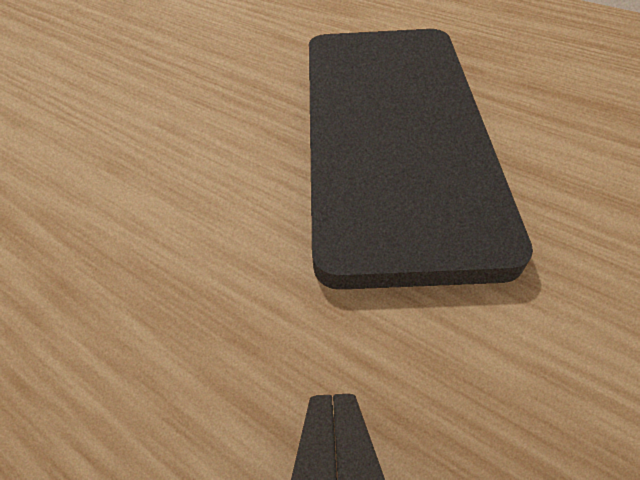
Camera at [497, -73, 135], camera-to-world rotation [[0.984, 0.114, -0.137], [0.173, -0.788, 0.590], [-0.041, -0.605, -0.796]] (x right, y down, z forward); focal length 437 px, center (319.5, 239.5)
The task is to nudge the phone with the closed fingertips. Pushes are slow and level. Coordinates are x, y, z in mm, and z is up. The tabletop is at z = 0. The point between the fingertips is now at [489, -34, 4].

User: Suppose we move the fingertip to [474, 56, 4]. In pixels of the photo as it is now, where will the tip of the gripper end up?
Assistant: [331, 179]

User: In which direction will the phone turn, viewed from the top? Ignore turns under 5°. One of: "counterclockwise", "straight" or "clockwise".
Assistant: clockwise
